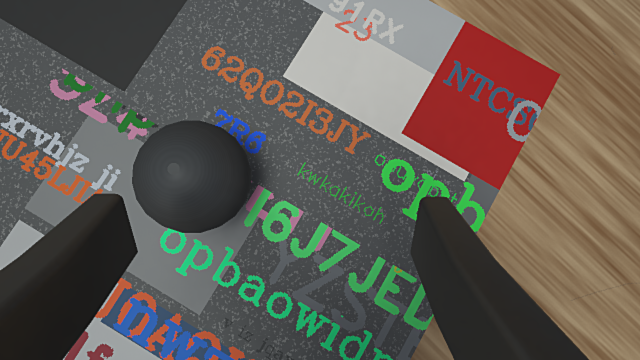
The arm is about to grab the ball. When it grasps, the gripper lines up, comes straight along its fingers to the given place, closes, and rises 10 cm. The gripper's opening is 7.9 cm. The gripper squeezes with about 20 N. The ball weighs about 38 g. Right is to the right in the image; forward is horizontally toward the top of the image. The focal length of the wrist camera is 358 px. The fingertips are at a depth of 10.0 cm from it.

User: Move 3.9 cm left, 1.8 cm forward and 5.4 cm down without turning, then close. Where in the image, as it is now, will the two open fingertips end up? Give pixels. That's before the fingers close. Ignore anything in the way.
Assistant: [103, 180] and [288, 182]

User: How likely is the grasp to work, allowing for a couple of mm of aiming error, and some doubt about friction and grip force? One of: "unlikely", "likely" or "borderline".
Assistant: likely
